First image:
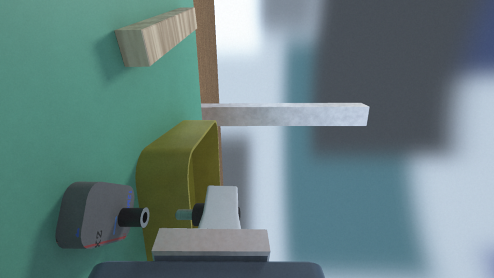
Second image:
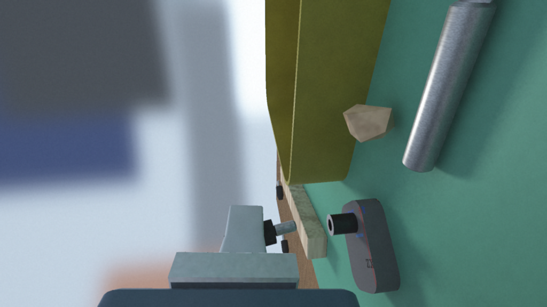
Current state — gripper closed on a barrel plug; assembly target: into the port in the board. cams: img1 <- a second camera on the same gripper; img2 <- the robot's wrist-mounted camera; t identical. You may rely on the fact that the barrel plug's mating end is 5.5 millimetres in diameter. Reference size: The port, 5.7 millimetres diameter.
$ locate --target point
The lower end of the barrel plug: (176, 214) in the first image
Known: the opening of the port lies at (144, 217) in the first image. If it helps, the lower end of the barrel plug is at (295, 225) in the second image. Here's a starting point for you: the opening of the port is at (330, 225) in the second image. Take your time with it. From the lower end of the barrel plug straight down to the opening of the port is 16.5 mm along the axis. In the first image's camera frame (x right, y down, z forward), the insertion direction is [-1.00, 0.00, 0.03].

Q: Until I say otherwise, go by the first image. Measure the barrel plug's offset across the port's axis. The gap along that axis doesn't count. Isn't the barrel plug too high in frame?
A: Yes
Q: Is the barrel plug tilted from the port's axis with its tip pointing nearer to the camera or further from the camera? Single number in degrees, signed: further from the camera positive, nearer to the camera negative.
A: 9
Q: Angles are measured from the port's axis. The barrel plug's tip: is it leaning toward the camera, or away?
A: away
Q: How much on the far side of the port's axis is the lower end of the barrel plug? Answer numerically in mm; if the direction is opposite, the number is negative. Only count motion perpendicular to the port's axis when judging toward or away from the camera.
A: 2
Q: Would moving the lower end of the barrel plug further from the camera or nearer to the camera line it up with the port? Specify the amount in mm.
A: nearer, 2 mm
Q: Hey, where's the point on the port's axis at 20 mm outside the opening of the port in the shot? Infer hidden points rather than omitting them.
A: (182, 217)
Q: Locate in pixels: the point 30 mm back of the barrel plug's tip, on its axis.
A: (230, 214)
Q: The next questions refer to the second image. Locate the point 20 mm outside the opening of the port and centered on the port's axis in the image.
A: (289, 229)
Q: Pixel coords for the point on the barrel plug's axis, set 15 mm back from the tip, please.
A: (265, 233)
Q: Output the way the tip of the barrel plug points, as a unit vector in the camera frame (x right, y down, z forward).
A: [0.97, -0.22, 0.15]
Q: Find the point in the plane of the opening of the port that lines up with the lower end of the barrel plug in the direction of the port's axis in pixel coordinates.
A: (328, 221)
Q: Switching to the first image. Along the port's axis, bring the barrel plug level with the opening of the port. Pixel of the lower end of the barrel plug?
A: (146, 214)
